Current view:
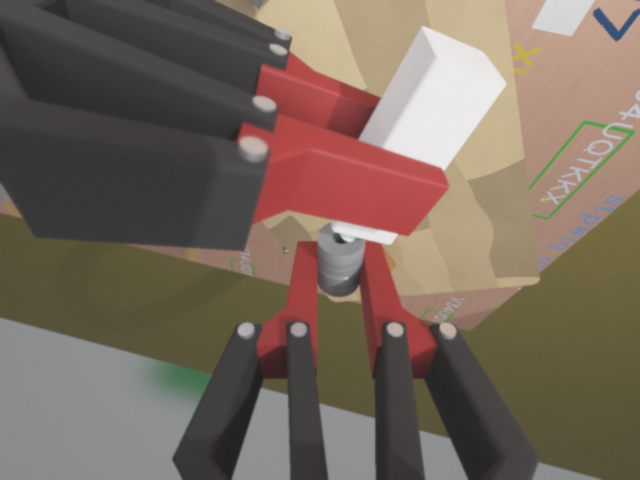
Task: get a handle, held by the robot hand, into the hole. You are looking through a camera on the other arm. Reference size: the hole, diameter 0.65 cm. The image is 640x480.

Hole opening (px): [341, 237]
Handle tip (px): [347, 235]
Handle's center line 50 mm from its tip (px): [426, 110]
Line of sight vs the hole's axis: 44°
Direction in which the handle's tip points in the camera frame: [-0.32, 0.59, 0.74]
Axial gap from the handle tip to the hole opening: 1.1 mm
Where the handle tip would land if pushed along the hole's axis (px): [347, 237]
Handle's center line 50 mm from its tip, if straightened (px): [360, 91]

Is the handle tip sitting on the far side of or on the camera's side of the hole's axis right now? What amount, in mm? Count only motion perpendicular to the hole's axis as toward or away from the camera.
Far side, 0.2 mm

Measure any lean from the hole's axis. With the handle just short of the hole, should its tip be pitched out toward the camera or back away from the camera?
Out toward the camera

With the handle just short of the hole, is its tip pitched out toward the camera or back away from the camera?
Back away from the camera

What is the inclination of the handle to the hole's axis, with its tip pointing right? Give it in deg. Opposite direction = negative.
-19
